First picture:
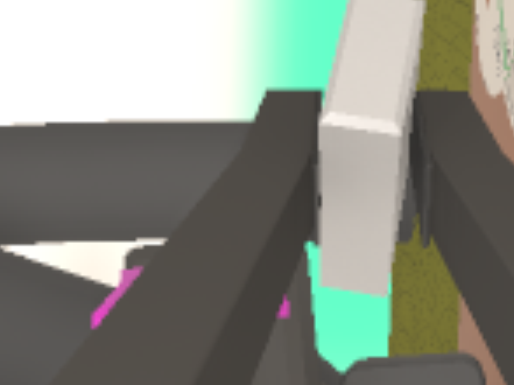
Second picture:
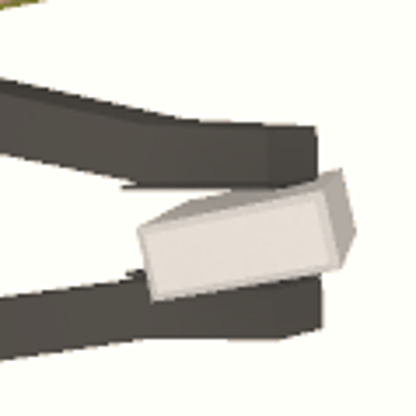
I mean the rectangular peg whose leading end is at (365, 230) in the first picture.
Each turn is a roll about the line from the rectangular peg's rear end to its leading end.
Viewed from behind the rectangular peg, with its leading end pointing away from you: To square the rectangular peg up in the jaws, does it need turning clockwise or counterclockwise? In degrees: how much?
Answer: Counterclockwise, 10°
